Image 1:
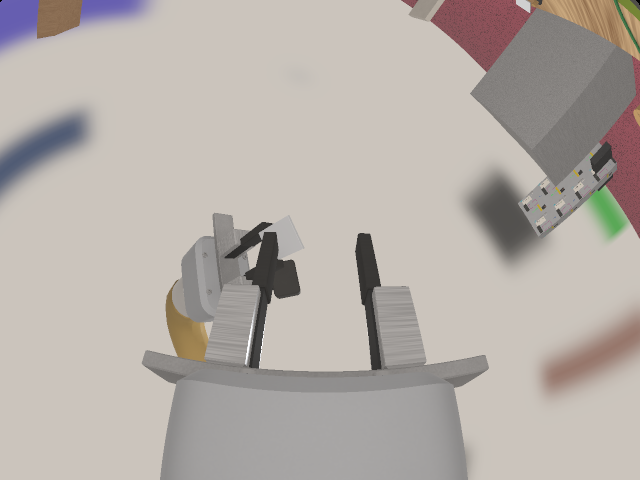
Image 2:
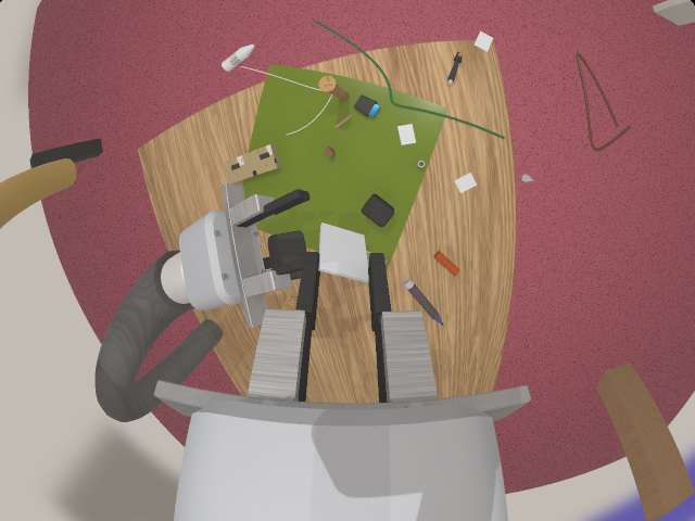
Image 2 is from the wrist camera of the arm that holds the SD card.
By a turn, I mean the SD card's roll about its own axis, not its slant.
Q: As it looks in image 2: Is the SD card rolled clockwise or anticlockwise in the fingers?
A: clockwise
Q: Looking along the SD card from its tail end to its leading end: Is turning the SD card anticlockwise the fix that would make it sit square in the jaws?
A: yes
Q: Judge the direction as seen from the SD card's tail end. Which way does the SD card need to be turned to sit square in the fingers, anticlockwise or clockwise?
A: anticlockwise
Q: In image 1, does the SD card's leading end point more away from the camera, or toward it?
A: toward
